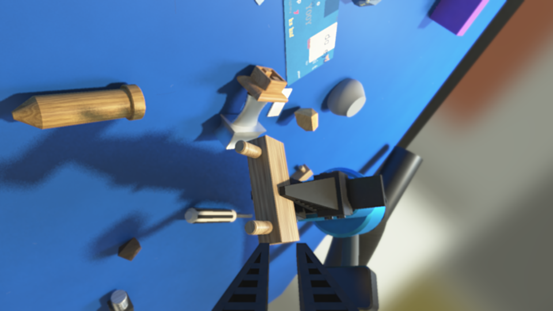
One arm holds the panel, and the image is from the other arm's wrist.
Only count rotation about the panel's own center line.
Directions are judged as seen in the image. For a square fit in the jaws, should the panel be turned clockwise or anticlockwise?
clockwise
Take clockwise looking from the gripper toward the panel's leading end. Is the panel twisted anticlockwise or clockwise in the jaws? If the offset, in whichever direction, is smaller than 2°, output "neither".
clockwise
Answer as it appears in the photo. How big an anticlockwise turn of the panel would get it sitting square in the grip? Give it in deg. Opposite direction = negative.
-5.4
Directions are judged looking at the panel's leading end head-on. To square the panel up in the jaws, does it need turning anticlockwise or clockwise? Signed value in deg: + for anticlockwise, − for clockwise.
-5.4
